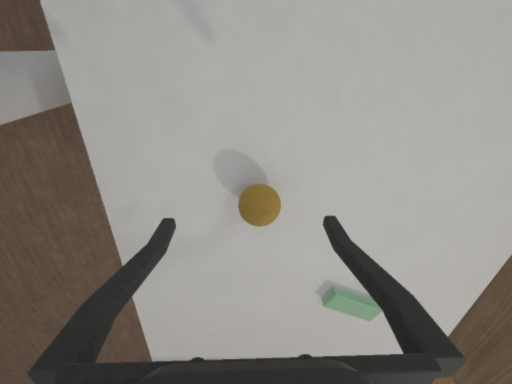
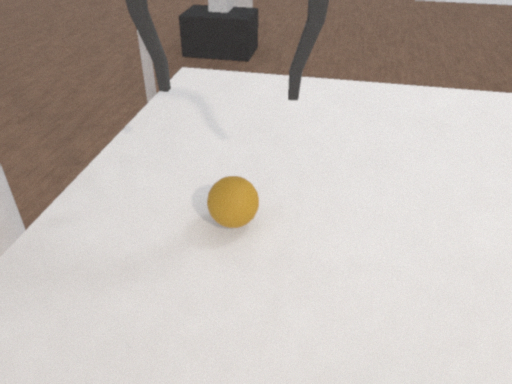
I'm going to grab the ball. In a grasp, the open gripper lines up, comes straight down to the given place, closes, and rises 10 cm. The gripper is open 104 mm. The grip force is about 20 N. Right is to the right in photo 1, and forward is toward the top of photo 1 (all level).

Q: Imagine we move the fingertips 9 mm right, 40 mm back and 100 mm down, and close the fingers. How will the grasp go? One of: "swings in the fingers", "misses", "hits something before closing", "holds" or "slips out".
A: holds

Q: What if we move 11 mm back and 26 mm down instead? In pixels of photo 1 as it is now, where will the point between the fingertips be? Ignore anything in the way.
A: (249, 213)

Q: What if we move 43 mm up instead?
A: (250, 269)
